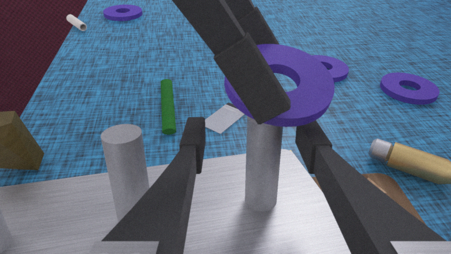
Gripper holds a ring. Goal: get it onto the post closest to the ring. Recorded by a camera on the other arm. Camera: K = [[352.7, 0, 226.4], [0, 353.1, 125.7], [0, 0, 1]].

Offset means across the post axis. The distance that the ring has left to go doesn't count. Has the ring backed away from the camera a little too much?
No
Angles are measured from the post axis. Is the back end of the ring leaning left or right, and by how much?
Right, 8°
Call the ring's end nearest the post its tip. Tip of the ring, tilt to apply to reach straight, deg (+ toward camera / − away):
20°
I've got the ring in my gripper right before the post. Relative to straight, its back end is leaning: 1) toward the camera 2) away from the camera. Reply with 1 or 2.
1
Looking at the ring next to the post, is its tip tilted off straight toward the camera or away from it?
Its tip is tilted off away from the camera.
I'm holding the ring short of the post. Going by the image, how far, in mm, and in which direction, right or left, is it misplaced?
5.0 mm, right
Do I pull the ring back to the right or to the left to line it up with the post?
left
